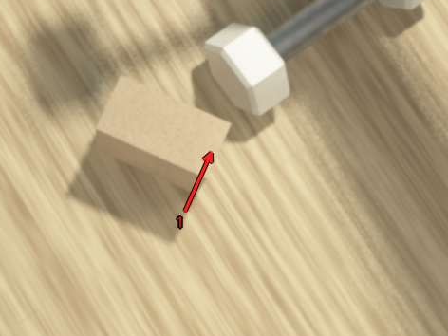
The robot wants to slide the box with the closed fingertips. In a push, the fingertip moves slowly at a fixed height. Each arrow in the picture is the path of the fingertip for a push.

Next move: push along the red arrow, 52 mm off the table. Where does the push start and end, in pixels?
From (185, 210) to (210, 153)

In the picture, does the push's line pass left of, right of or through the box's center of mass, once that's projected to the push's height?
Right of it

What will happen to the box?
It slides, and turns counterclockwise by about 30° (seen from above).
